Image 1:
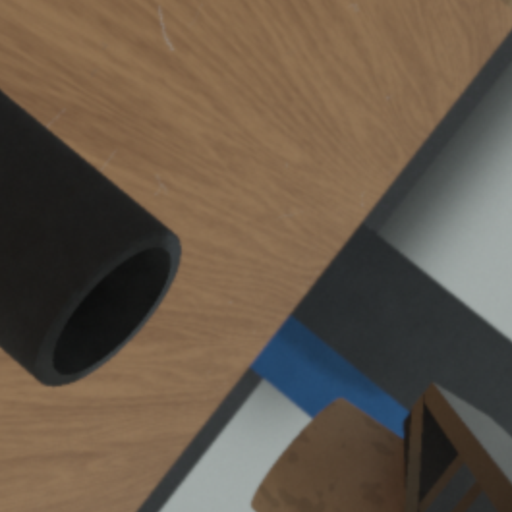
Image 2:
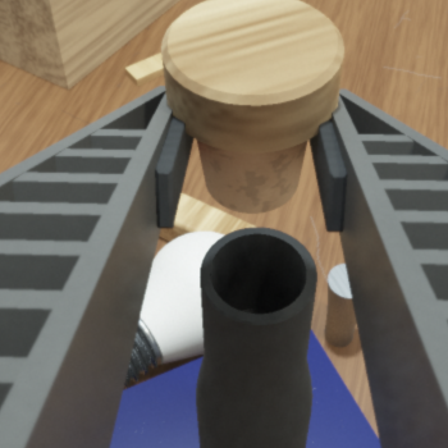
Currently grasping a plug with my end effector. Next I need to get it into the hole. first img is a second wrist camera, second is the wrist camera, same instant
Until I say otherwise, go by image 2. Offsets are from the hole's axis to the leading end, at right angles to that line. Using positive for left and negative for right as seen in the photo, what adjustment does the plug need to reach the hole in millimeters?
-1.7 mm

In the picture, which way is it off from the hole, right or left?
left
